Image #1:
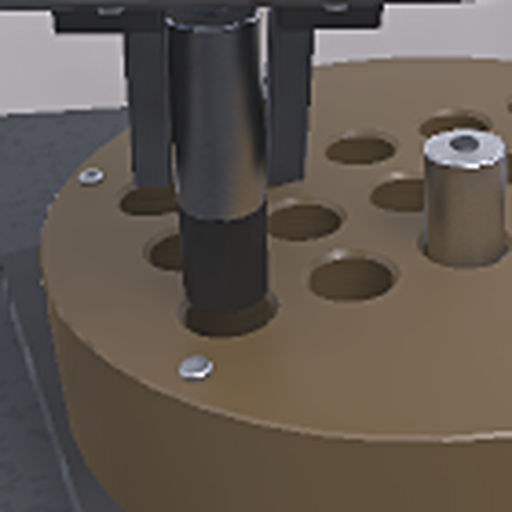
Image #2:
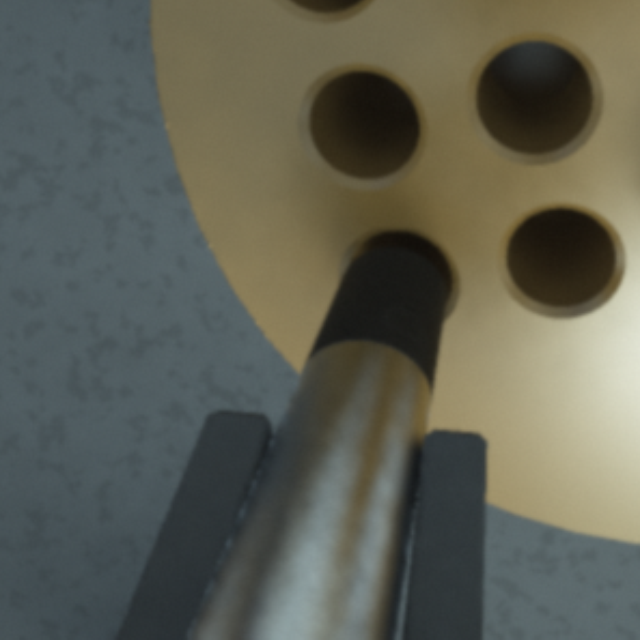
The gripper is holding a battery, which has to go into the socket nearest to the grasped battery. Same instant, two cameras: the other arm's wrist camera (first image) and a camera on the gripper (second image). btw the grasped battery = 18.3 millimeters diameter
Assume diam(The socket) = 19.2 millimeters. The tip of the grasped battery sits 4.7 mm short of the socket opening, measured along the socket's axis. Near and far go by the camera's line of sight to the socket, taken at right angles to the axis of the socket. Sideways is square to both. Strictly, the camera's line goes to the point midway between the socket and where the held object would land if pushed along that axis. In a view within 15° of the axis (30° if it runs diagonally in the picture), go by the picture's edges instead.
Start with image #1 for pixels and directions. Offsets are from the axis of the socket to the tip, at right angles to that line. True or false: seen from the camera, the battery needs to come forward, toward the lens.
True
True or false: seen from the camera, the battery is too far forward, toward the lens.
False
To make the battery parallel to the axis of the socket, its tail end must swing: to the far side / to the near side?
Far side
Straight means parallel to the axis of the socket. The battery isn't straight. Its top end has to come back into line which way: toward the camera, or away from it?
away
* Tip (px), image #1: [226, 287]
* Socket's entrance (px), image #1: [228, 308]
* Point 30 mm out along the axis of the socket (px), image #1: [215, 185]
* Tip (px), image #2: [394, 292]
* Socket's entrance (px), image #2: [398, 283]
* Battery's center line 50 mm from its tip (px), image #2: [306, 598]
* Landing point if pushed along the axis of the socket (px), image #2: [399, 279]
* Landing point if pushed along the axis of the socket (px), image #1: [228, 305]
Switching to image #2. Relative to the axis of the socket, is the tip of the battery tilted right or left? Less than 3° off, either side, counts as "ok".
Left
